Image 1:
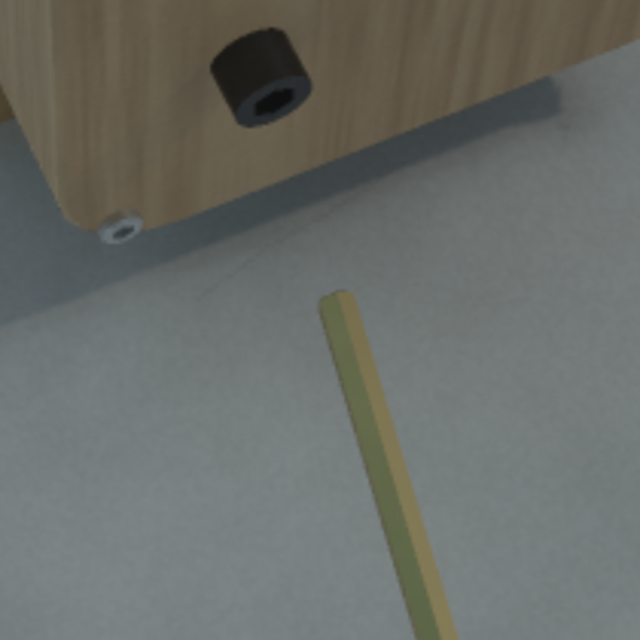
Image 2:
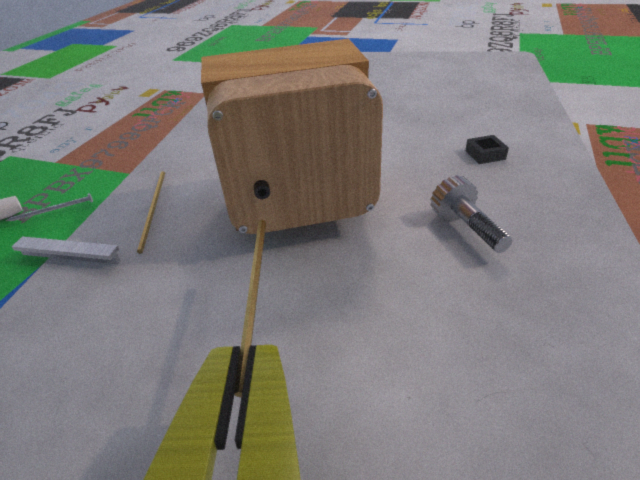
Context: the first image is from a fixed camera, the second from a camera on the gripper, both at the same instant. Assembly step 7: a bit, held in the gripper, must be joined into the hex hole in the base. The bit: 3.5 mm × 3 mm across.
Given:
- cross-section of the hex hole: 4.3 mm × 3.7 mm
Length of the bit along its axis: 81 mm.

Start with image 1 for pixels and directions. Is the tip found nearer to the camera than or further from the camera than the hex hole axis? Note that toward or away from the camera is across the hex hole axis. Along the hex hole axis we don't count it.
Further
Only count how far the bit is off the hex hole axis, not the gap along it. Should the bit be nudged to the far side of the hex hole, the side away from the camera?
No
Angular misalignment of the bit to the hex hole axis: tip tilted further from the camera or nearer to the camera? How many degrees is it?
Further, 3 degrees
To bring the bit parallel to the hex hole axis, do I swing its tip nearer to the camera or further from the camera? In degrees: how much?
Nearer, 3 degrees
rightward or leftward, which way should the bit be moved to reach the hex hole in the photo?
rightward
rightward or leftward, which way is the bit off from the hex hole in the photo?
leftward
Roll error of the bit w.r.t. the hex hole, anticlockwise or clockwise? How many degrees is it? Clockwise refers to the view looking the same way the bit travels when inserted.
Unclear from this view: probably between 28 degrees clockwise and 7 degrees anticlockwise. I'd look again from closer, or from another side.
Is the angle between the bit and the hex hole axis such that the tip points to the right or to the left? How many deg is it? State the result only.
Right, 10 degrees
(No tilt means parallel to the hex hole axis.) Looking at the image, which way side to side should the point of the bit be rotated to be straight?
Left
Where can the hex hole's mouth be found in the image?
(274, 102)
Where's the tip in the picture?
(335, 299)
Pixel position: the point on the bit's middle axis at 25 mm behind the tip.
(418, 576)
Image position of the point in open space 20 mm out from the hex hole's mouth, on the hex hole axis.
(377, 297)
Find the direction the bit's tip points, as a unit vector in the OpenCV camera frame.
[-0.23, -0.84, 0.50]
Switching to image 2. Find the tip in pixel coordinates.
(262, 222)
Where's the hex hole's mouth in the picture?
(262, 192)
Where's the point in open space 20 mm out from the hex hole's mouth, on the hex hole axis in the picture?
(267, 218)
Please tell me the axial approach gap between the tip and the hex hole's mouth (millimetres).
17.2 mm
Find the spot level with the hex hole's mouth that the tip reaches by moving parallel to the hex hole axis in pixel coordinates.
(258, 200)
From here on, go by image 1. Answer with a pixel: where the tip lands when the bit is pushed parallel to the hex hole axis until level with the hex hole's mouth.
(248, 132)
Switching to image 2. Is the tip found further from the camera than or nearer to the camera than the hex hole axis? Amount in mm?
Further, 3.7 mm
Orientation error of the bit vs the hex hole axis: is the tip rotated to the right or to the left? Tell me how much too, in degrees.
Right, 10 degrees
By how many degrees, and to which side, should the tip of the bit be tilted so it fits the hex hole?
10° to the left
